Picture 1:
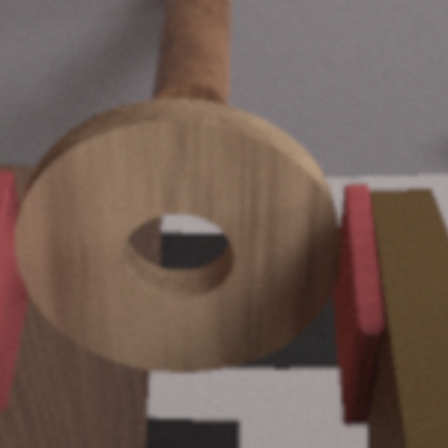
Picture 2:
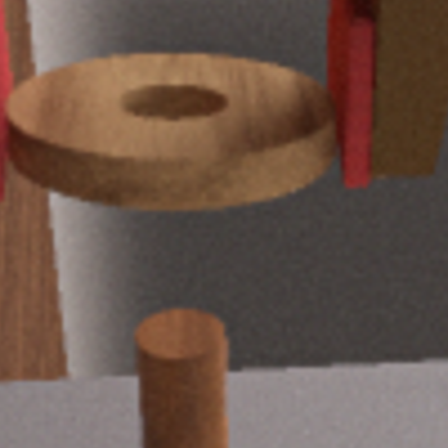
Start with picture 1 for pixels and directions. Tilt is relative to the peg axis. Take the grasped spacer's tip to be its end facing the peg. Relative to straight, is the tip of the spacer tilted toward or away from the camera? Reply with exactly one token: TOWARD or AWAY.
AWAY
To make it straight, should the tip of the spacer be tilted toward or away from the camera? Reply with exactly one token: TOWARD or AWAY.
TOWARD
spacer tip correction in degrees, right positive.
1.8
